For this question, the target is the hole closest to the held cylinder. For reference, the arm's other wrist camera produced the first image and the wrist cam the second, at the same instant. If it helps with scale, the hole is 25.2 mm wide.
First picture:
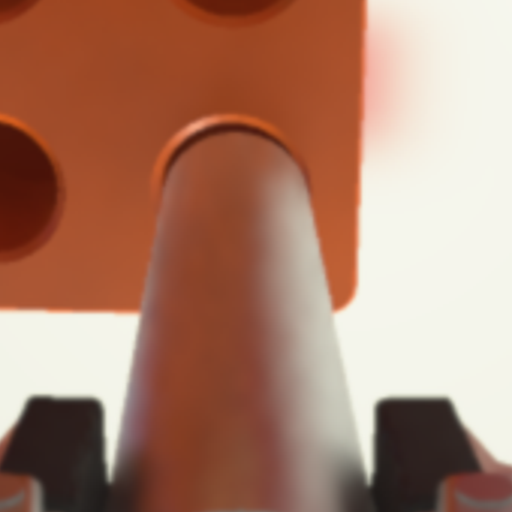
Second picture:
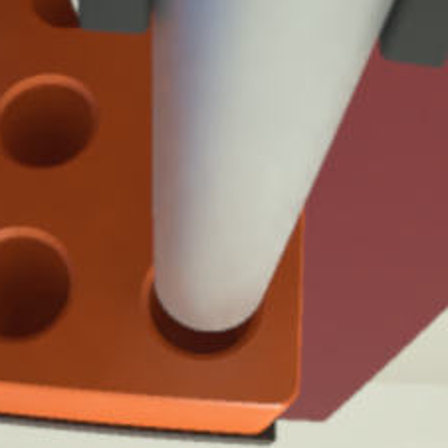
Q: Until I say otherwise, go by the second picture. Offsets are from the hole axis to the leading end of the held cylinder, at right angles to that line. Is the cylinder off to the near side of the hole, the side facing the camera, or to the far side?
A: far
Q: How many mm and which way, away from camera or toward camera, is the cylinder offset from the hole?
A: 1.9 mm away from the camera.
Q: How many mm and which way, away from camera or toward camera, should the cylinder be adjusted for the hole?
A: 1.9 mm toward the camera.
